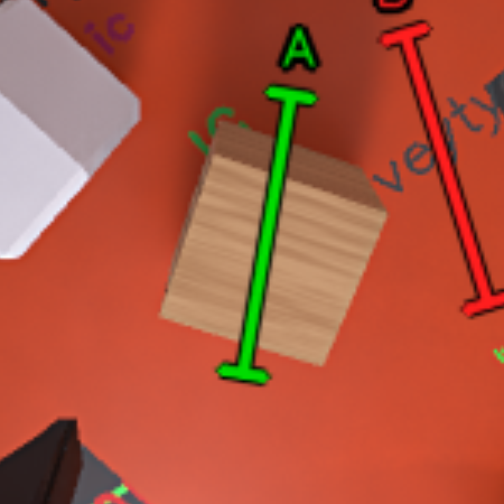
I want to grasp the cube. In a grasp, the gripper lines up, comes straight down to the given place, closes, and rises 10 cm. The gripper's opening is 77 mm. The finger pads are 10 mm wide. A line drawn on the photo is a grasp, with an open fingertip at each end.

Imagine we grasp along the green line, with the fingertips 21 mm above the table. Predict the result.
It's held firmly, and lifts cleanly.
